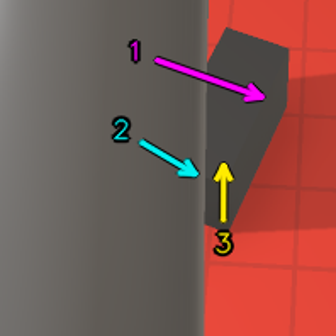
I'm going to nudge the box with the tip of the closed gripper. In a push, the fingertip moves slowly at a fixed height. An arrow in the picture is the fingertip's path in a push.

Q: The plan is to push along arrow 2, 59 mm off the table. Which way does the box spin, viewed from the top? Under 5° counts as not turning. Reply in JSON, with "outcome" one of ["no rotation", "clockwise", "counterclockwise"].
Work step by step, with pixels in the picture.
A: The push goes from [141, 142] to [195, 174].
In the picture, it goes mostly right.
The center of mass is at [226, 130]. Projected to the push's height, it's at [225, 113].
The push's line passes below the center of mass.
Pushing right, below the center of mass, turns it counterclockwise.
Answer: {"outcome": "counterclockwise"}
